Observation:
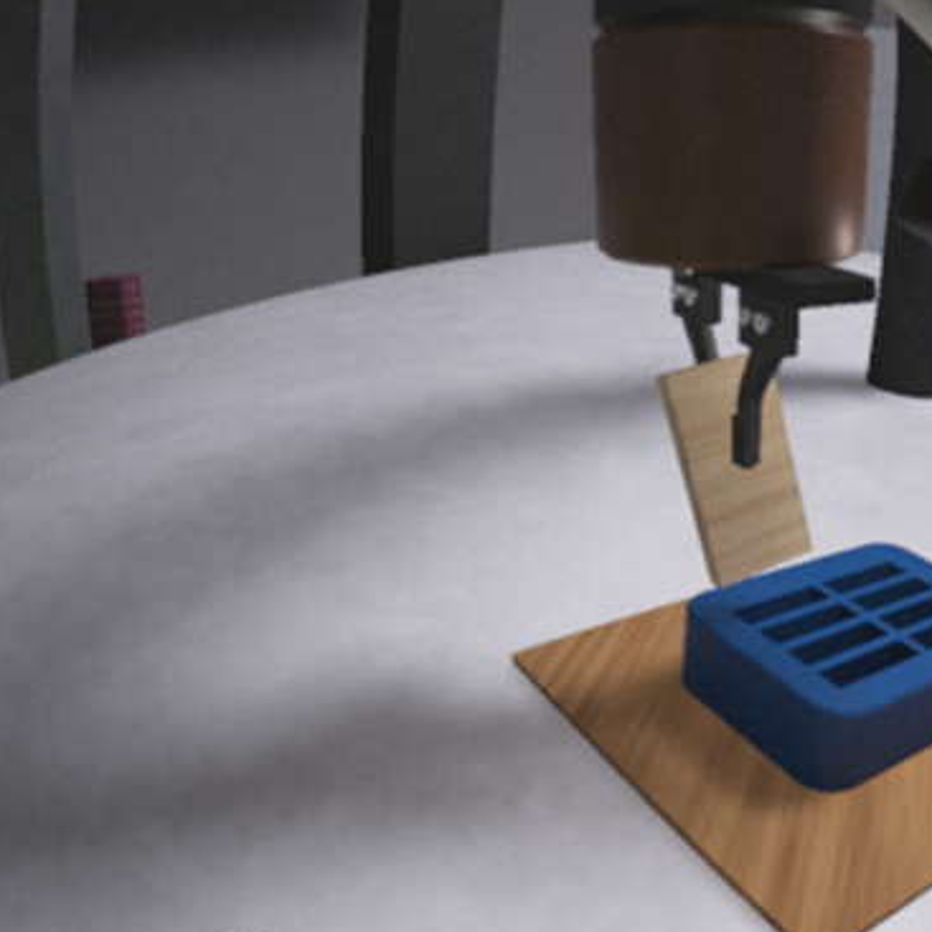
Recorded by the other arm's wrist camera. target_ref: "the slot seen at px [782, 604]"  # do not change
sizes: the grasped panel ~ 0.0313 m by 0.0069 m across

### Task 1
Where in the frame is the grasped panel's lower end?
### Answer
(763,567)
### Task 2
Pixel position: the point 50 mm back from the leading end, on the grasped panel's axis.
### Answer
(721,398)
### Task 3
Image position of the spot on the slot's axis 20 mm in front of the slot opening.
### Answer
(790,545)
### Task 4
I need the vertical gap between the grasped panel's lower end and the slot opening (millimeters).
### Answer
15.2 mm
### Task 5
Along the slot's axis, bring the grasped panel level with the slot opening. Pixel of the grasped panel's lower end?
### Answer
(757,613)
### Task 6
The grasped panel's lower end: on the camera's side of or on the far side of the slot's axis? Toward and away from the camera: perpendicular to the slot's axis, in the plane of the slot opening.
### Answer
camera's side
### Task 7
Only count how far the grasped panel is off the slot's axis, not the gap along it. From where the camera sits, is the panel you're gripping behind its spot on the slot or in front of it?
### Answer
In front
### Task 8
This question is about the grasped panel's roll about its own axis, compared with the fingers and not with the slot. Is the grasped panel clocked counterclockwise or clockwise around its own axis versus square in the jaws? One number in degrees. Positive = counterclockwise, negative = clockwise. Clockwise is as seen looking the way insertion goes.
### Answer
2
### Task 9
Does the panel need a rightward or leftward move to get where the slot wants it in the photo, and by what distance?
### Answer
Rightward, 7.1 mm
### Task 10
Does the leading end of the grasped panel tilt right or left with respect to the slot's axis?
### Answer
right
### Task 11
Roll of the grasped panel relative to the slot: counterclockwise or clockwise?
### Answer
clockwise
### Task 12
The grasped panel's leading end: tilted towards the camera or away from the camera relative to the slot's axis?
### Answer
towards
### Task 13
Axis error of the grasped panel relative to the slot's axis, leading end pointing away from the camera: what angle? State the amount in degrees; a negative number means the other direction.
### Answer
-8
